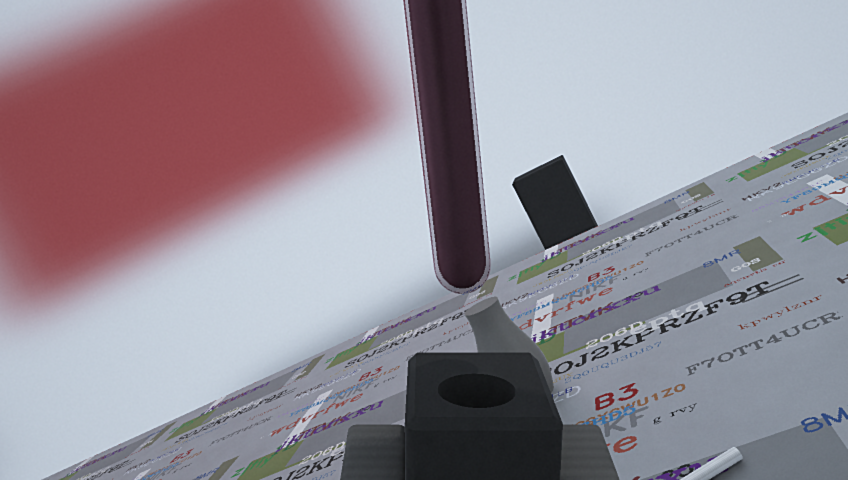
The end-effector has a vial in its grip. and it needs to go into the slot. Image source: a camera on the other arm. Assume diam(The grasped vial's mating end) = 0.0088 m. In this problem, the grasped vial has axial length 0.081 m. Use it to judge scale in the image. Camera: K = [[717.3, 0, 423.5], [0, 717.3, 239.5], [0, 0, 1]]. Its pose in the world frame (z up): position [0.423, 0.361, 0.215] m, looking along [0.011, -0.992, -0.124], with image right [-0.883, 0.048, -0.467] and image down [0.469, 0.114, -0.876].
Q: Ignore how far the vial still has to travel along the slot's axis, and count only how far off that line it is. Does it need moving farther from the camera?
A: No.
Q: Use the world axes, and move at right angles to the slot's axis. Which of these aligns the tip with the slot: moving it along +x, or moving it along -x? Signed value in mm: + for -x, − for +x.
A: 0.2
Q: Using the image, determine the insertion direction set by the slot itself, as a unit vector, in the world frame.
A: [0.46, -0.12, -0.88]
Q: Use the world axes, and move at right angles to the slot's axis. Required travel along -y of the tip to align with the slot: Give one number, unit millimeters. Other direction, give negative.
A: -10.0
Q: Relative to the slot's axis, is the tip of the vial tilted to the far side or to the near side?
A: Far side
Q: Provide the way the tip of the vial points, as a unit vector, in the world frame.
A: [0.35, -0.14, -0.93]
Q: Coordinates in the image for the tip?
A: (464, 291)
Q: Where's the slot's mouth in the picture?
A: (476, 389)
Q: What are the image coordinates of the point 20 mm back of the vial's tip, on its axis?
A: (451, 165)
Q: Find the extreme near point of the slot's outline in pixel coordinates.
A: (476, 407)
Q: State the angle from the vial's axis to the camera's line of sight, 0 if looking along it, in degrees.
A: 71
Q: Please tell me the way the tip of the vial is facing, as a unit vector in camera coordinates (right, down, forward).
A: [0.11, 0.96, 0.25]
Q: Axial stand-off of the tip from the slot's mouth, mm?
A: 11.9 mm
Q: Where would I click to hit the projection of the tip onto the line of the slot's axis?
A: (478, 313)
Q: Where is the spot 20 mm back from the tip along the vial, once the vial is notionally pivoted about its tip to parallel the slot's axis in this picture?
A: (466, 164)
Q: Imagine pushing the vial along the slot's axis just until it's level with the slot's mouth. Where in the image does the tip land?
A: (463, 362)
